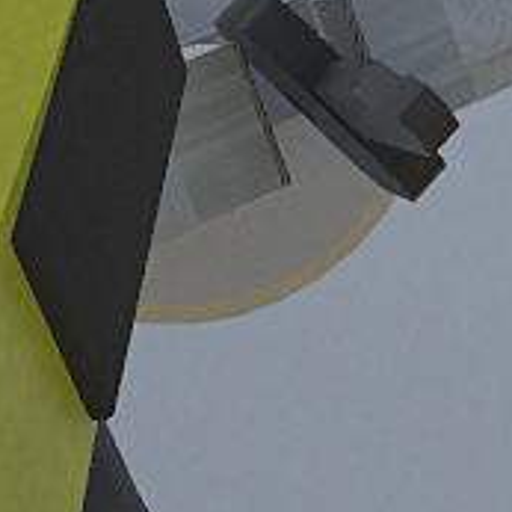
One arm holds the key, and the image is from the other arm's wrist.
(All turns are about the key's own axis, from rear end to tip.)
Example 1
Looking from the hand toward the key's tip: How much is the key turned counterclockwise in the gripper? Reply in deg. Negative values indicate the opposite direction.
-25

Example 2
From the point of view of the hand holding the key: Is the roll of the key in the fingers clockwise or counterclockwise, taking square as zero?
clockwise

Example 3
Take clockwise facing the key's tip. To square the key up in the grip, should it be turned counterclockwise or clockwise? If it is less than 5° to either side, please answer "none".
clockwise

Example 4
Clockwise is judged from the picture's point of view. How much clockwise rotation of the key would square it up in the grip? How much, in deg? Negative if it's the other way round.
25
